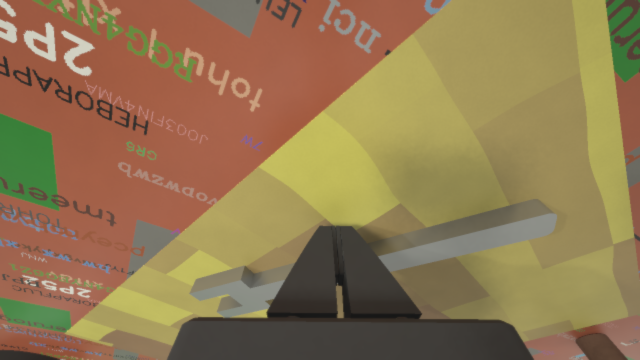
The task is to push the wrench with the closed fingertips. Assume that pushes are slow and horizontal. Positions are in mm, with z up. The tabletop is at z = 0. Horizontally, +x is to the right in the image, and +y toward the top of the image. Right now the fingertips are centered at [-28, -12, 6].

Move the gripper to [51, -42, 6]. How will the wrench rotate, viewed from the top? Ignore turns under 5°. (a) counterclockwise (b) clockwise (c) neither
b
